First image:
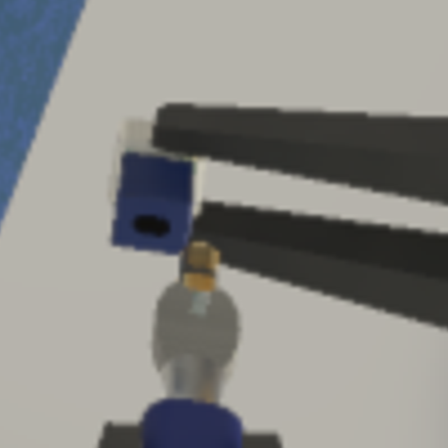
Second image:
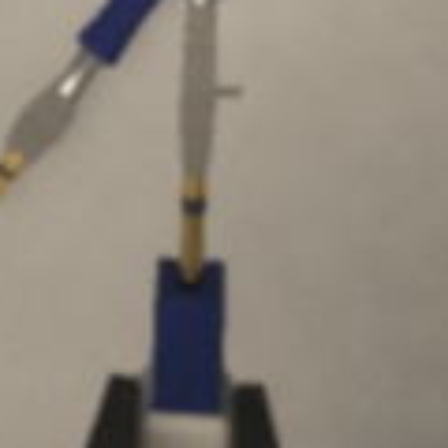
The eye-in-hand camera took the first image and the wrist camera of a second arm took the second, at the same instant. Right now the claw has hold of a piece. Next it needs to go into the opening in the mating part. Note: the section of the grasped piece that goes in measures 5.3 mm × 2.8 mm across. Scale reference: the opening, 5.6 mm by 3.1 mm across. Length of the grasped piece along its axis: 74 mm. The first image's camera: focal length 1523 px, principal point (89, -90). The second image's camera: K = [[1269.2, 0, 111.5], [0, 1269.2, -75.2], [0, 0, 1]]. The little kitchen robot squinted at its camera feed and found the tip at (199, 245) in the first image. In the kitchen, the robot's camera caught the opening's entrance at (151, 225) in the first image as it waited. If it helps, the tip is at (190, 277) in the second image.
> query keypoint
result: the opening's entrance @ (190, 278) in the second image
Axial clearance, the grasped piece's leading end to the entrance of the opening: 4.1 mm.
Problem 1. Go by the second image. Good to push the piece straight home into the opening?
Not yet. Shift the piece 7 mm to the far side. Then slide it straight in.
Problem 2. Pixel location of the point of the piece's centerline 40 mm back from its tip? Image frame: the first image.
(193, 401)
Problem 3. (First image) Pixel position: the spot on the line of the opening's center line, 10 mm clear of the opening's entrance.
(147, 257)
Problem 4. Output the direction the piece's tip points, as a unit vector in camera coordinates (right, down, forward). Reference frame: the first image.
[0.09, -0.23, 0.97]
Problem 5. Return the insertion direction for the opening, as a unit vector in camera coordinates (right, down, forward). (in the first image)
[0.09, -0.23, 0.97]
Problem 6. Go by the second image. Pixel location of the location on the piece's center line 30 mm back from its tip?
(200, 31)
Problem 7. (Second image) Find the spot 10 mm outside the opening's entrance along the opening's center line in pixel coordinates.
(193, 203)
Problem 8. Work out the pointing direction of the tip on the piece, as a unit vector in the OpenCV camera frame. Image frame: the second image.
[-0.02, 0.97, 0.25]
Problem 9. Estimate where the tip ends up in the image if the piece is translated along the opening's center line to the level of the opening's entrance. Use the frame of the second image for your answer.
(189, 309)
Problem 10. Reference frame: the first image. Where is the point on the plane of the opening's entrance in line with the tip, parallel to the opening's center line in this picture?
(200, 232)
